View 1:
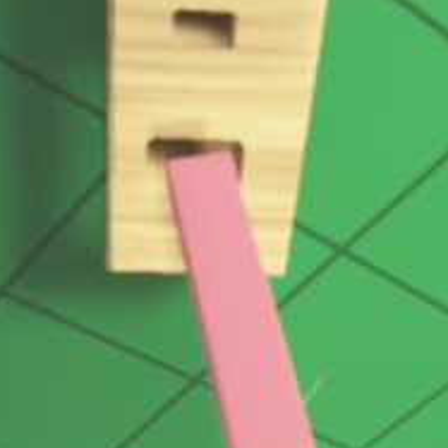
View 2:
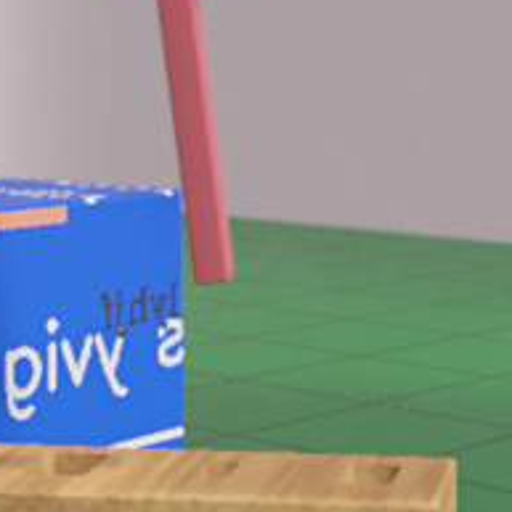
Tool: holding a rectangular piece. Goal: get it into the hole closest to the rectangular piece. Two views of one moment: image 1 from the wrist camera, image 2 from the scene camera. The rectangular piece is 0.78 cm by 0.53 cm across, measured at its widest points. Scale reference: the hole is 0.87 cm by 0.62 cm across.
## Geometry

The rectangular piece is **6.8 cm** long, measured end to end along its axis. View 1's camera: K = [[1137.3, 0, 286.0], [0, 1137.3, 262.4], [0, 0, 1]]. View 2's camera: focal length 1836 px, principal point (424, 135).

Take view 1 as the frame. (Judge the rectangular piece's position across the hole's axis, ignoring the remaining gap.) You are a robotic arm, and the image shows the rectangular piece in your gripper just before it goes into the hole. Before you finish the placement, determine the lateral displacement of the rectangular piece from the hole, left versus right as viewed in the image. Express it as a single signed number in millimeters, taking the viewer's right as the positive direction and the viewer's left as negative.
-2 mm
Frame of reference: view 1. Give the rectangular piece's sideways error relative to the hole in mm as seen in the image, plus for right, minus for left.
-2 mm
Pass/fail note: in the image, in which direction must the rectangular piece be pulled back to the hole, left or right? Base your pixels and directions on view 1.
Right
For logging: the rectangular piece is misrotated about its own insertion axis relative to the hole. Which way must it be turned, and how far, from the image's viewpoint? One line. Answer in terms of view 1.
clockwise 6 degrees
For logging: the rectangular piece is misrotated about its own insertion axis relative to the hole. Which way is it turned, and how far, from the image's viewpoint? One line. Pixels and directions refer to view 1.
counterclockwise 6 degrees
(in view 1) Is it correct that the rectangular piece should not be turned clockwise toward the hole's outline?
No
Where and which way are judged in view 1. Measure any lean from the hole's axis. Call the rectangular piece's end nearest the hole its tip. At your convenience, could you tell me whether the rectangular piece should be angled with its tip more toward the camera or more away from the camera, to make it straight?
Away
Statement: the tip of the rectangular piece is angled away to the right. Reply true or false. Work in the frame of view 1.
false
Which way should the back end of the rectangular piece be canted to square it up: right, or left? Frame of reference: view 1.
It should be canted left.
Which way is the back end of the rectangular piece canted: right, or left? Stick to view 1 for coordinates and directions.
It's canted right.
